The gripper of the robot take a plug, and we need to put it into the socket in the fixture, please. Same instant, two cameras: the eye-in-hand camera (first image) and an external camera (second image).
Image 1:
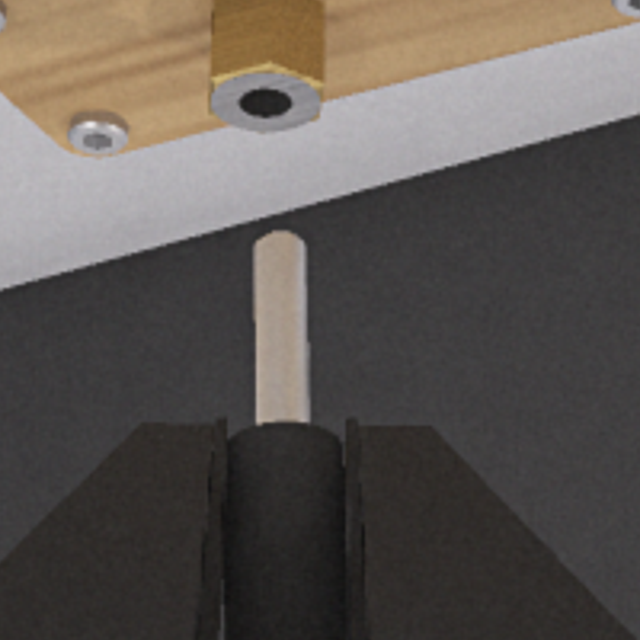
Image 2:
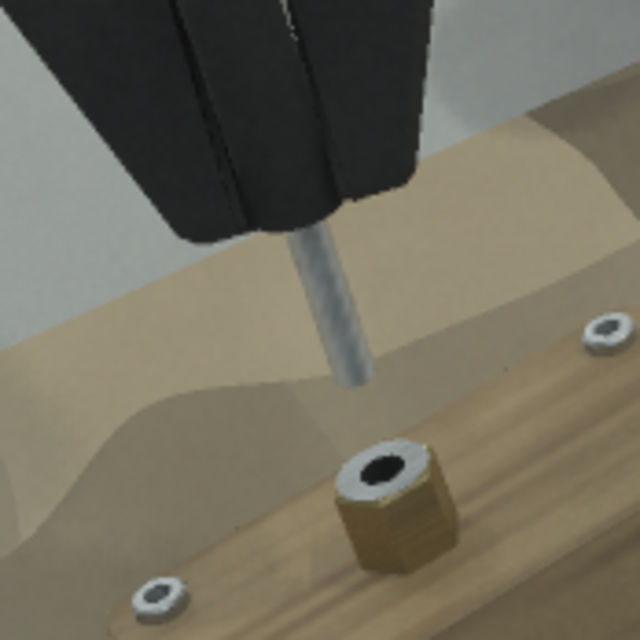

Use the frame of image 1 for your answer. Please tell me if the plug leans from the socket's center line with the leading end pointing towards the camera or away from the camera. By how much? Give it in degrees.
4° away
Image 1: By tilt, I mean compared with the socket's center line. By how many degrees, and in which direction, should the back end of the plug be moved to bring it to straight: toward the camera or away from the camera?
4°, away from the camera
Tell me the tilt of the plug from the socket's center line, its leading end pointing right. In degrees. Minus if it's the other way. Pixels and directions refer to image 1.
-2
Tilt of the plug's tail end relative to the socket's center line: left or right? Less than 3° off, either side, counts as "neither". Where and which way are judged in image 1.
neither
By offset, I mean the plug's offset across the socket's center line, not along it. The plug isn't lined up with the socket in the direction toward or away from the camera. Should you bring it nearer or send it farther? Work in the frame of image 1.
Nearer
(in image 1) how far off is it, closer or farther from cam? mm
farther, 2.3 mm
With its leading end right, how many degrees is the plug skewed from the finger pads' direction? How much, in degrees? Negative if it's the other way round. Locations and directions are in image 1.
-2
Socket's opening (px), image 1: (265, 102)
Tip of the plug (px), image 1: (279, 241)
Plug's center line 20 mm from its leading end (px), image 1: (284, 473)
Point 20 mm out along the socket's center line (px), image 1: (261, 326)
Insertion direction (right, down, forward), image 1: [0.01, -0.83, 0.56]
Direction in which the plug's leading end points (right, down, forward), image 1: [-0.02, -0.79, 0.62]
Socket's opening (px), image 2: (382, 470)
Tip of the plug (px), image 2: (357, 380)
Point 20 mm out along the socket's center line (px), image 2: (313, 294)
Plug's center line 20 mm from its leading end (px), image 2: (292, 188)
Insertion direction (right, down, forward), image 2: [0.28, 0.86, 0.42]
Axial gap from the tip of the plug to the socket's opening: 11.5 mm
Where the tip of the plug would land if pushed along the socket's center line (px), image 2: (396, 480)
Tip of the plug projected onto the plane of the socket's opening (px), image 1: (281, 118)
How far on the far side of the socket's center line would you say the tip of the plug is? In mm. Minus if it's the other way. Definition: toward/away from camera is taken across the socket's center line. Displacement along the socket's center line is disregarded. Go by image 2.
-2.5
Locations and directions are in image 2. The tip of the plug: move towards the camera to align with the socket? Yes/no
No
